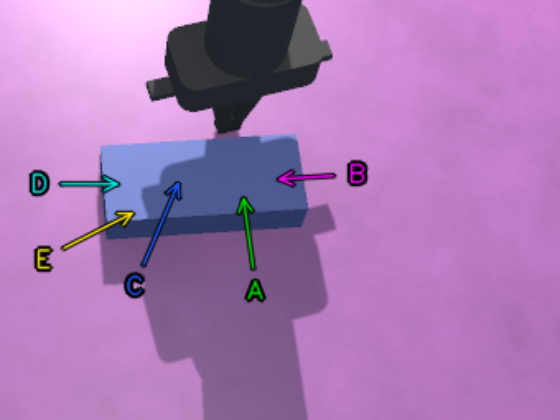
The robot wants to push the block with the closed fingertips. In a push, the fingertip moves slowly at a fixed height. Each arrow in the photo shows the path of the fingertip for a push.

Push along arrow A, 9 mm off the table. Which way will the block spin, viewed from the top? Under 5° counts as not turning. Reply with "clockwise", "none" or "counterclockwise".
counterclockwise
